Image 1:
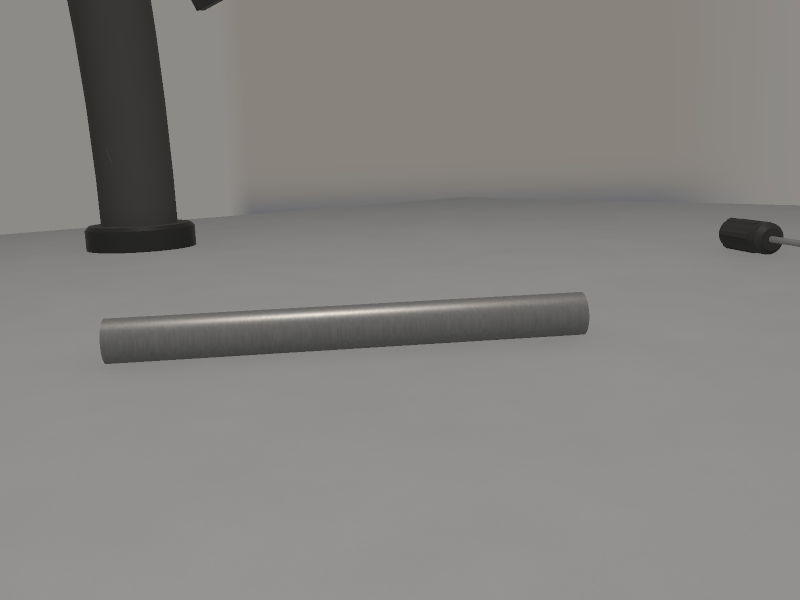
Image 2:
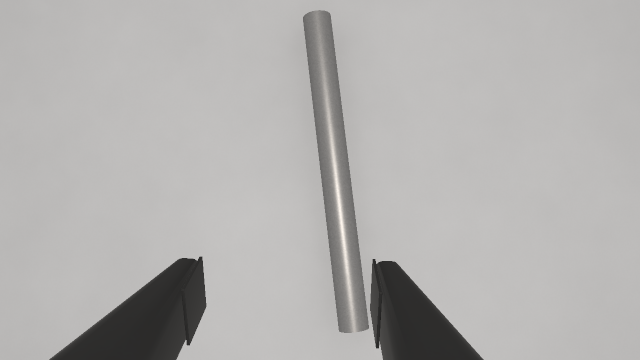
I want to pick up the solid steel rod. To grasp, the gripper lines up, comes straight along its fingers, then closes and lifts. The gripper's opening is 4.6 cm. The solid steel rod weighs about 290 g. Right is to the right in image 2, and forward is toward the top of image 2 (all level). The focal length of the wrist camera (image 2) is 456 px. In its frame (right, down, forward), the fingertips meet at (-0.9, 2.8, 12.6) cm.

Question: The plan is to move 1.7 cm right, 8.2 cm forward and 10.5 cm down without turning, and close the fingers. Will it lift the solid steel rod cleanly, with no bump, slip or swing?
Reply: No

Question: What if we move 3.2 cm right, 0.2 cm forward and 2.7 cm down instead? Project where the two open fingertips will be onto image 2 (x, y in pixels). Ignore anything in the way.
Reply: (322, 265) and (459, 267)

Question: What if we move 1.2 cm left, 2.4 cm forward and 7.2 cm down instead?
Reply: (221, 208) and (326, 210)

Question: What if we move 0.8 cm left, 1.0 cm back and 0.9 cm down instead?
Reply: (184, 314) and (341, 316)

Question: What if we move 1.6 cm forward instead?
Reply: (206, 222) and (370, 224)

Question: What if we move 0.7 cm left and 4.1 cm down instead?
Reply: (215, 269) and (341, 271)
